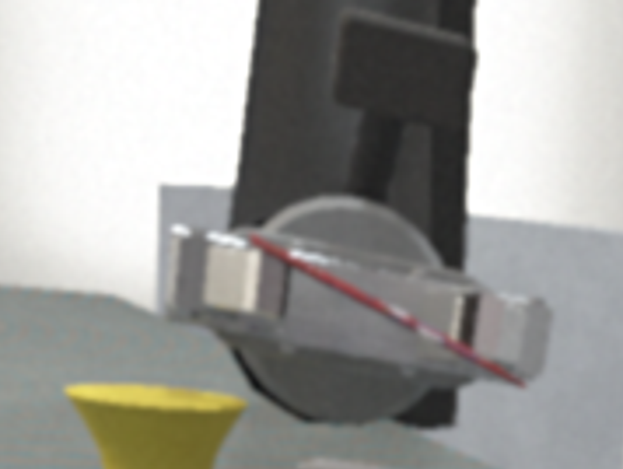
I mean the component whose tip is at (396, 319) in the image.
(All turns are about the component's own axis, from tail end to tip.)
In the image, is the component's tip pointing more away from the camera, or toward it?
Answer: Toward
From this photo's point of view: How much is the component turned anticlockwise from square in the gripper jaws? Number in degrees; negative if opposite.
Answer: -17
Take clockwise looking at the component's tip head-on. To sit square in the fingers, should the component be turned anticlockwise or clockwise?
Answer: Anticlockwise
